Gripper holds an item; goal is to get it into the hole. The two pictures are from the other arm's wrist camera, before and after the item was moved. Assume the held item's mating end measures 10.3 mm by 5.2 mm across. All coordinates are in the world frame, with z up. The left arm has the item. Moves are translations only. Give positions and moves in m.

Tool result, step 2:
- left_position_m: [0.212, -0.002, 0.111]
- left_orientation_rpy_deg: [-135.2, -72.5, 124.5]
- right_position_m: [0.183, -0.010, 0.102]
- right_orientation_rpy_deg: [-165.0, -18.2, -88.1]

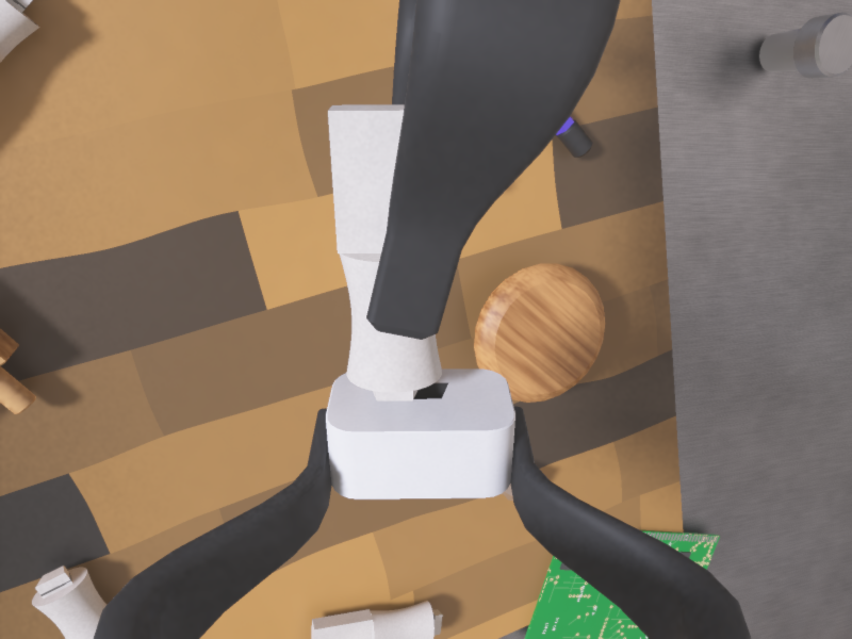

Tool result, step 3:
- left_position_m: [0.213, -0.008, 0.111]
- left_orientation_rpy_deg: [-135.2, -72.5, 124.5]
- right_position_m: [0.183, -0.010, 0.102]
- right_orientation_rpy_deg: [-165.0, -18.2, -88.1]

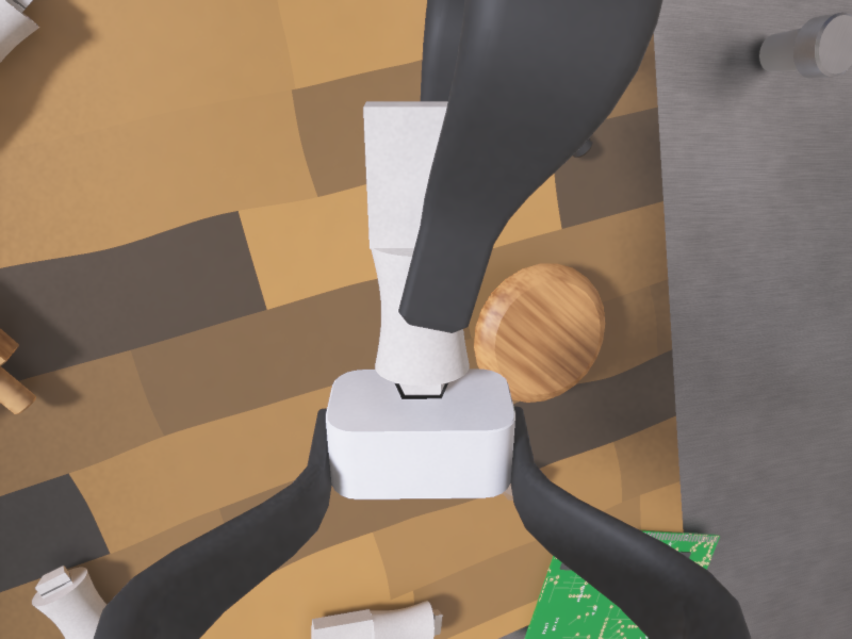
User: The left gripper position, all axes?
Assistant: [0.213, -0.008, 0.111]
